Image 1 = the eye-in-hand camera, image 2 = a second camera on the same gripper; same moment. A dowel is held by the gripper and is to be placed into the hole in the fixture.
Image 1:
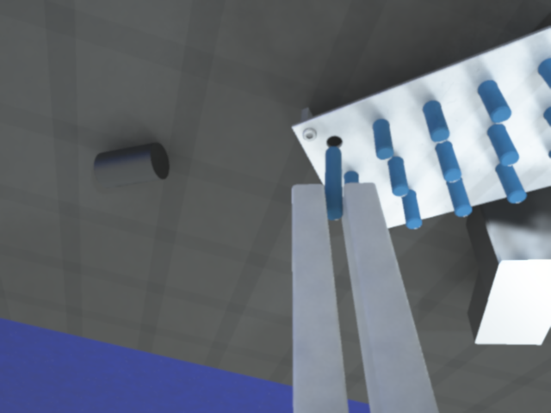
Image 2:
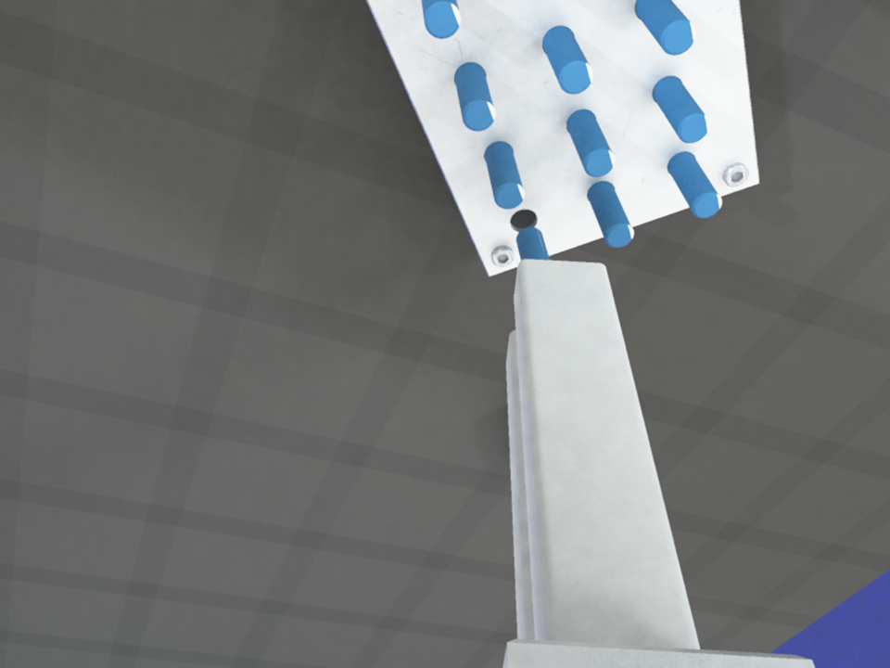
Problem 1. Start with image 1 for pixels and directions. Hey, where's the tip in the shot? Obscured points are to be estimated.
(333, 152)

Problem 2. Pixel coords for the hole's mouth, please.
(334, 142)

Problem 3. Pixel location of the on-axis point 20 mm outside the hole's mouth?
(334, 173)

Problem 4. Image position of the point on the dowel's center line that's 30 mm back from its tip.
(333, 203)

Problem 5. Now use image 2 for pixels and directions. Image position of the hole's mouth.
(523, 221)

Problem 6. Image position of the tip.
(529, 236)

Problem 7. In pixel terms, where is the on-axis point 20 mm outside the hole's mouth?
(536, 270)

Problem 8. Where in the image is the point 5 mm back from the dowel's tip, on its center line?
(532, 249)

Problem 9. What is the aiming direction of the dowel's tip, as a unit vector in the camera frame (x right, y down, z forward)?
[-0.07, -0.67, 0.74]

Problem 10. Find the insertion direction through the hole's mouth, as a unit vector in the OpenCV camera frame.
[-0.07, -0.67, 0.74]

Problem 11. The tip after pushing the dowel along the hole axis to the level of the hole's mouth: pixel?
(525, 222)

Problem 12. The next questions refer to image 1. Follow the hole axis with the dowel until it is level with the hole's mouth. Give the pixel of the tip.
(333, 143)

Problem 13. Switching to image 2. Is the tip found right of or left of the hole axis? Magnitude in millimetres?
0 mm

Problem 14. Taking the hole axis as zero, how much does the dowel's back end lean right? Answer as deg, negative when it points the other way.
0

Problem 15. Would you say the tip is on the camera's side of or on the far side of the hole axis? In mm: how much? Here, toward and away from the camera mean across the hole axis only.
Far side, 1 mm
